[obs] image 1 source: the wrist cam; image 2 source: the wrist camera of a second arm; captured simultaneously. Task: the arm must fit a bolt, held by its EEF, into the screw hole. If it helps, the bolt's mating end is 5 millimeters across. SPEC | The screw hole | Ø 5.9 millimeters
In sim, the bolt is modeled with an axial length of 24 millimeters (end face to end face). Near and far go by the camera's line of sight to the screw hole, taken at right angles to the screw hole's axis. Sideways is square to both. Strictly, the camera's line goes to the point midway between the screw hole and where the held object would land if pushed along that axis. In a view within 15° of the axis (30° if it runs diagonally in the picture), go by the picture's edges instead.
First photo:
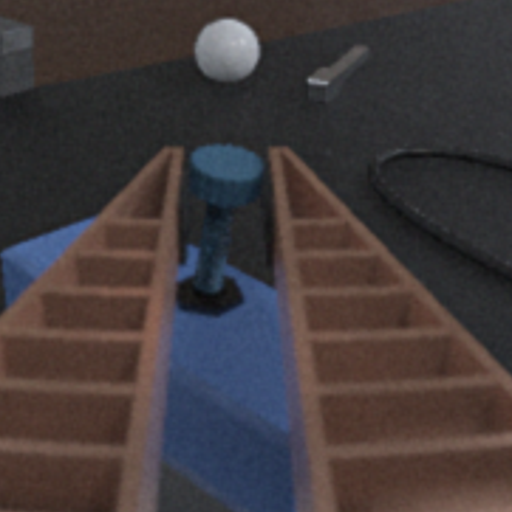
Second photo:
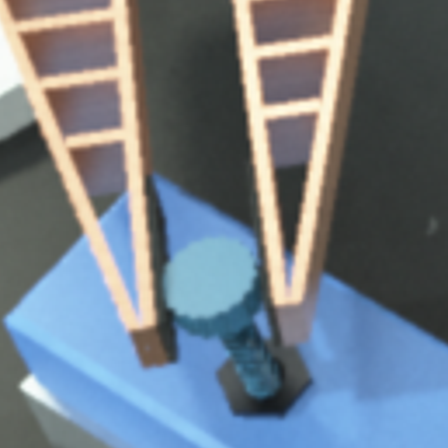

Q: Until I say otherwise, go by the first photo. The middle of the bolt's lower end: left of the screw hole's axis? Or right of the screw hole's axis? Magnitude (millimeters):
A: 0.0 mm
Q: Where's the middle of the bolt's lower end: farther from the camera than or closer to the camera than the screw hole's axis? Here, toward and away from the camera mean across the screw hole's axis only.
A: Farther
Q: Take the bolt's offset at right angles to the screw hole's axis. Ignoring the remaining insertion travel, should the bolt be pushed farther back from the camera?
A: No.
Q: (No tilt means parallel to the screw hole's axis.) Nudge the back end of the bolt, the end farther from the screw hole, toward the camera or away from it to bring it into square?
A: Away from it
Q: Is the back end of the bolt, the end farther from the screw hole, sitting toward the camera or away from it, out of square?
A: Toward the camera
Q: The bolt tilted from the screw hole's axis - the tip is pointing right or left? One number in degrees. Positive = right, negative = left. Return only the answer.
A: -6
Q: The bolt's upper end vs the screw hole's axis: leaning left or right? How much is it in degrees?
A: Right, 6°
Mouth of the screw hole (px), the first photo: (207, 290)
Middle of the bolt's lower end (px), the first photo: (207, 284)
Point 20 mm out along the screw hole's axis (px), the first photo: (210, 186)
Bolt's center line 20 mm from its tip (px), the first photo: (224, 186)
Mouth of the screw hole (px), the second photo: (263, 374)
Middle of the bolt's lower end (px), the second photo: (264, 381)
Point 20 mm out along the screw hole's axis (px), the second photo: (237, 295)
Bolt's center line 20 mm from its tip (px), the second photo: (219, 297)
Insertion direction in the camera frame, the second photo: [0.00, 0.57, 0.82]
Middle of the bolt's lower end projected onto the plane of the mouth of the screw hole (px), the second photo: (264, 383)
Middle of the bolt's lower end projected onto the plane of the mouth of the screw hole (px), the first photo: (207, 286)
